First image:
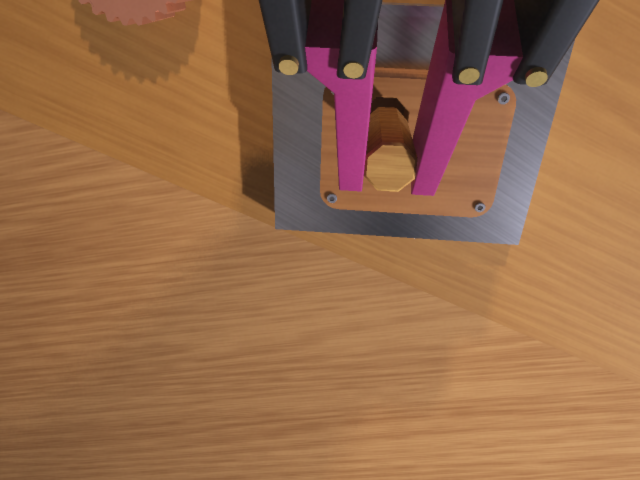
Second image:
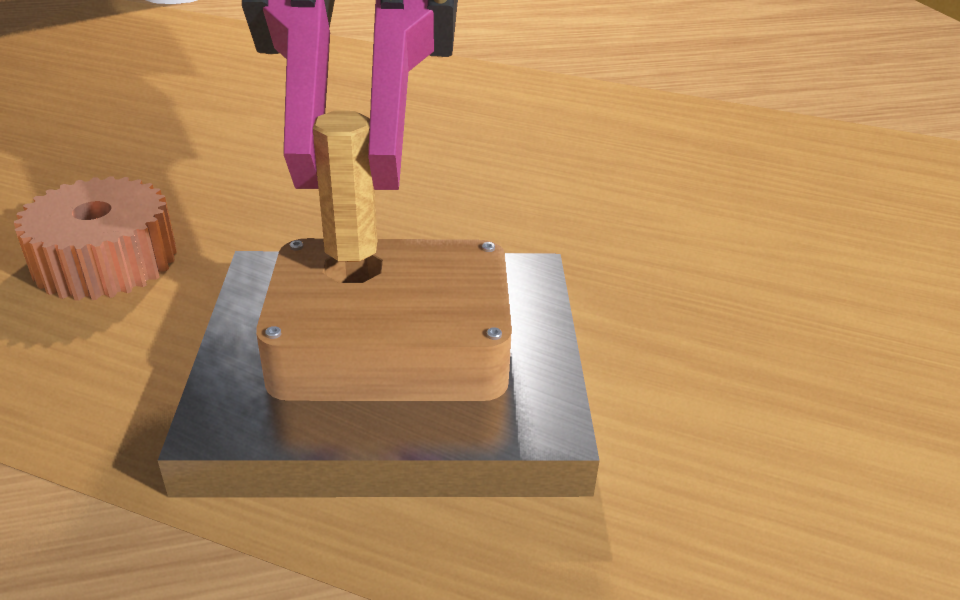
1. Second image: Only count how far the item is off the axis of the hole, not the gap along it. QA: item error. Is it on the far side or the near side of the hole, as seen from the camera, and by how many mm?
Near side, 0.8 mm

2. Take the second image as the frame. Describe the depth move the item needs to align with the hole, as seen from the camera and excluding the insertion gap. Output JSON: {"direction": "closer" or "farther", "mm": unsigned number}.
{"direction": "farther", "mm": 0.8}

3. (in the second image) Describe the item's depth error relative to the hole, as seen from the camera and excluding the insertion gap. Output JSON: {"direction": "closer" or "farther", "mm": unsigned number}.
{"direction": "closer", "mm": 0.8}
